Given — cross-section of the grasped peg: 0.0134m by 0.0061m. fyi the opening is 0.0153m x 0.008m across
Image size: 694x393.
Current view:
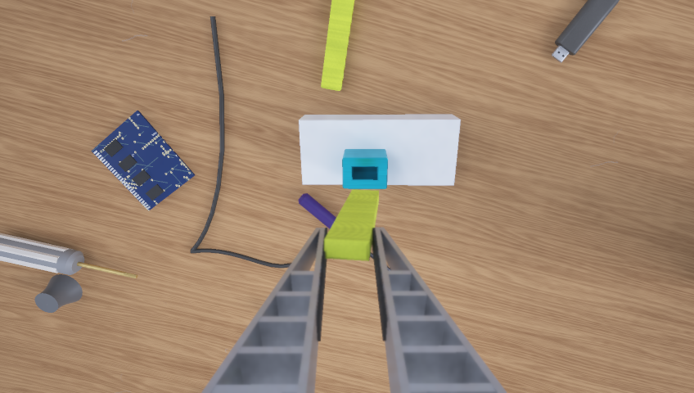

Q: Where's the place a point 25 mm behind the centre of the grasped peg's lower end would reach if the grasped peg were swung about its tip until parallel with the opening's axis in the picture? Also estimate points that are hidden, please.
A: (365, 215)
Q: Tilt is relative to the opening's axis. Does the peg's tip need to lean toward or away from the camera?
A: It needs to lean toward the camera.
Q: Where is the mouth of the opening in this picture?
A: (364, 173)
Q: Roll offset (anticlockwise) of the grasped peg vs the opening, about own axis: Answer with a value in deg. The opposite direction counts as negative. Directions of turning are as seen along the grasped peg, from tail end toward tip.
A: -1
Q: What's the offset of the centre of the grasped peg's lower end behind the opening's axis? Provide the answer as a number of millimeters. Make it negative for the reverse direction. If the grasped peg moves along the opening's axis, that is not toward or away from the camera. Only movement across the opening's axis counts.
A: 1
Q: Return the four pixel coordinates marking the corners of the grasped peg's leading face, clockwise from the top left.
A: (354, 190), (377, 191), (377, 200), (354, 199)
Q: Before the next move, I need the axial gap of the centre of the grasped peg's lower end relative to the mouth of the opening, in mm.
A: 35
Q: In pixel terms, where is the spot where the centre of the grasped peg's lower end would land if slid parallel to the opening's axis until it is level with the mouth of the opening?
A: (365, 175)
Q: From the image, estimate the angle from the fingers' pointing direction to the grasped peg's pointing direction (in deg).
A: 16
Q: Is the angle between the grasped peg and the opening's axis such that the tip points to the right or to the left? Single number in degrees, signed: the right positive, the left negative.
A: 4
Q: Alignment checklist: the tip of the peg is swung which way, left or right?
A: right
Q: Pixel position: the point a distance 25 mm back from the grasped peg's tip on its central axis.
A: (361, 207)
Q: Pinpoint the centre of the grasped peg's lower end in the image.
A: (365, 195)
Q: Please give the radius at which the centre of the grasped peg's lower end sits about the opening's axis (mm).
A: 1
